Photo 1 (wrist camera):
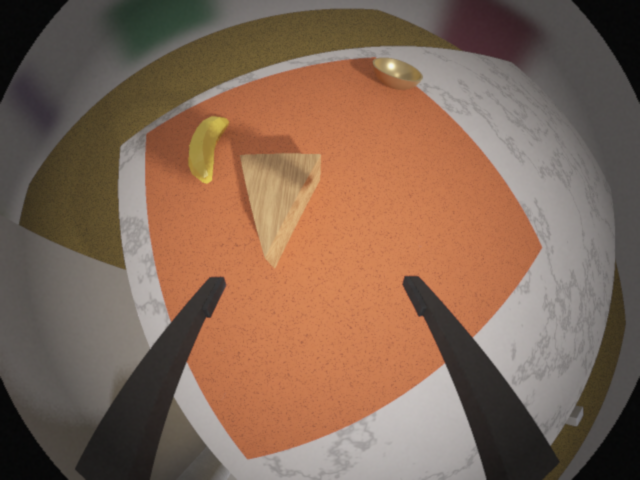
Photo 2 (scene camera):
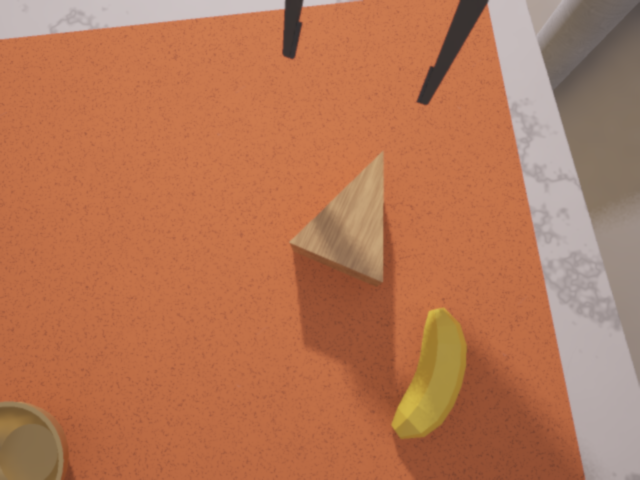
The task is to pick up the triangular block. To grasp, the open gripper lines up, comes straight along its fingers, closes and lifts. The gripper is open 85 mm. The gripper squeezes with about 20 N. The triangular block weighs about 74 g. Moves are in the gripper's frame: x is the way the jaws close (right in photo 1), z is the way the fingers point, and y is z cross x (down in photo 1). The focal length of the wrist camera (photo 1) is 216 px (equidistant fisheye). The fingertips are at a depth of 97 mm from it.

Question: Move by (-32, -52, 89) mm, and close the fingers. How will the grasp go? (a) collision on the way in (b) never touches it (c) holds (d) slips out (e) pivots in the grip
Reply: b

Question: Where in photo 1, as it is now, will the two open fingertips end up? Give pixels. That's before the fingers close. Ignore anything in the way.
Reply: (220, 156) and (328, 151)

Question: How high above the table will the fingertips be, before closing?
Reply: 54 mm

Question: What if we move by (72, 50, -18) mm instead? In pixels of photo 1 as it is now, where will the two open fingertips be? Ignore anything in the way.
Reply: (367, 368) and (482, 344)

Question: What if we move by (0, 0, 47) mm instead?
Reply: (249, 237) and (378, 237)

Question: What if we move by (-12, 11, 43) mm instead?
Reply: (233, 254) and (360, 254)

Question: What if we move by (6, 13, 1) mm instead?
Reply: (242, 299) and (406, 297)
